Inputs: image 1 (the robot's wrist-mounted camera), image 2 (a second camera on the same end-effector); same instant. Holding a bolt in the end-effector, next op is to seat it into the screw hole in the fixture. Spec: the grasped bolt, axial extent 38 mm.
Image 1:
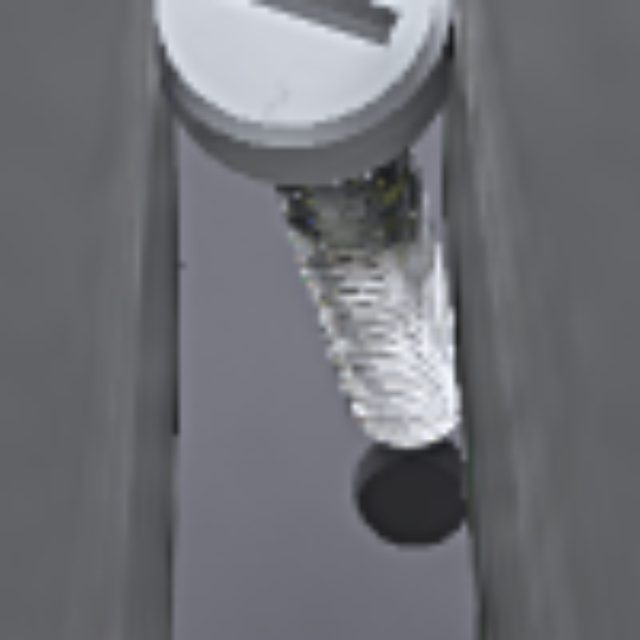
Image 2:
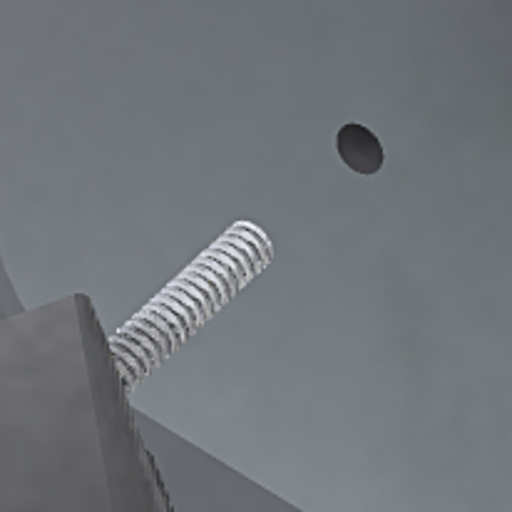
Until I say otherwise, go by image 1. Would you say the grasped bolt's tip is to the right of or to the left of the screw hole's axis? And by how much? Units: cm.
0.0 cm
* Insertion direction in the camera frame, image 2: [0.71, -0.57, 0.41]
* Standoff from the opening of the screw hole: 1.7 cm
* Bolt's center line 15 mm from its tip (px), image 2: [146, 341]
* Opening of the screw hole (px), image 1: [414, 487]
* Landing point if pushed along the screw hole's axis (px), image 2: [366, 152]
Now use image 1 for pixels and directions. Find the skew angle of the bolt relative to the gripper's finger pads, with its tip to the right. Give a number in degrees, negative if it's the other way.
6
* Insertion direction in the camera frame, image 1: [0.06, 0.34, 0.94]
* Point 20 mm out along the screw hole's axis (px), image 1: [417, 350]
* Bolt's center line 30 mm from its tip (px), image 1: [324, 98]
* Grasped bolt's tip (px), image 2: [253, 241]
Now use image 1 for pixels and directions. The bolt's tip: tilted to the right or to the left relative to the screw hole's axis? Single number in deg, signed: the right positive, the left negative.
6
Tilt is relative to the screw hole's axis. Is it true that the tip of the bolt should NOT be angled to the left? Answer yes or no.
no
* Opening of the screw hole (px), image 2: [359, 149]
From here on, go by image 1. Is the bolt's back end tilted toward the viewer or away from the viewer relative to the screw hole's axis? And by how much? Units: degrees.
Away, 1 degree
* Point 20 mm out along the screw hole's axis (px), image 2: [224, 254]
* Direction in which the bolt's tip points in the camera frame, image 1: [0.15, 0.36, 0.92]
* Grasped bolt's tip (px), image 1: [408, 390]
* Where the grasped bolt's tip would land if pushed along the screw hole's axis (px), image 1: [406, 503]
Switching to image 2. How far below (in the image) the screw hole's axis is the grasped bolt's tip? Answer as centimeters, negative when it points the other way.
0.1
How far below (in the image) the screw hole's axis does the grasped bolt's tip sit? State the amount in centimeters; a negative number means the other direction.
0.1
